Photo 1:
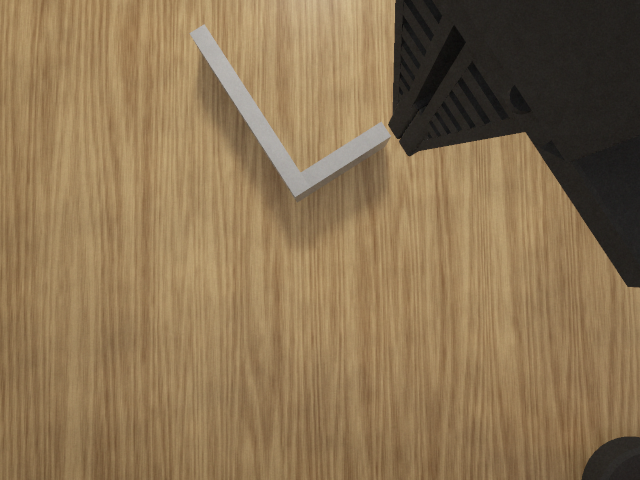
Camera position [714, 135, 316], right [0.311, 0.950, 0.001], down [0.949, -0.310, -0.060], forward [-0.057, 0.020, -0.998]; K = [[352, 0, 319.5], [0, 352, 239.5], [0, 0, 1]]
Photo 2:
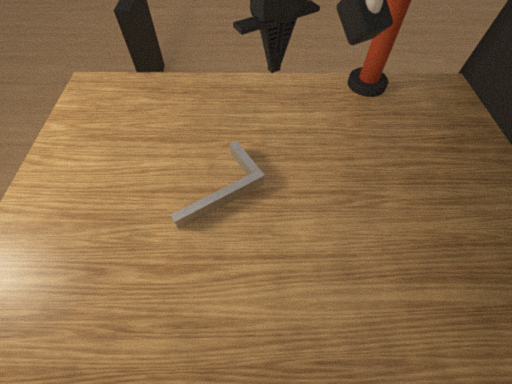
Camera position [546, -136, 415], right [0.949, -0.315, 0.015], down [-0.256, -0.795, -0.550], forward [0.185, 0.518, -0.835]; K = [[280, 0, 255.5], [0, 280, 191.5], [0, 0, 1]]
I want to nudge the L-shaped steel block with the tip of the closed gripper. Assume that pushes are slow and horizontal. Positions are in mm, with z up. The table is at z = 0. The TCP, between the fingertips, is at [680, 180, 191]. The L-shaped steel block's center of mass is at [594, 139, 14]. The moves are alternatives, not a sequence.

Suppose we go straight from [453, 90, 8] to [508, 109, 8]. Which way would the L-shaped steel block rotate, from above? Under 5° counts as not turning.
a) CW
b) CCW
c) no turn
c

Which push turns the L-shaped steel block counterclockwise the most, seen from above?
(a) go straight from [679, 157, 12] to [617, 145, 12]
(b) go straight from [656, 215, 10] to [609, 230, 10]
(b)

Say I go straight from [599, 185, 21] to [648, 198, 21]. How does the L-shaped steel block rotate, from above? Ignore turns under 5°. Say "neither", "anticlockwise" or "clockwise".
clockwise

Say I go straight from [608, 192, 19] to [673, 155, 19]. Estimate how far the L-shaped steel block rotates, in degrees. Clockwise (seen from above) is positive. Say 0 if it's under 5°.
29

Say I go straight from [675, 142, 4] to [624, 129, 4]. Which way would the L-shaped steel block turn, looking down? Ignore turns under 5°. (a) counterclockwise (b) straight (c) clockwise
c

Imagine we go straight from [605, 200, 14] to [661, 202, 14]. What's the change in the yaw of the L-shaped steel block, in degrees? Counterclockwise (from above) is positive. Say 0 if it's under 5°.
-20
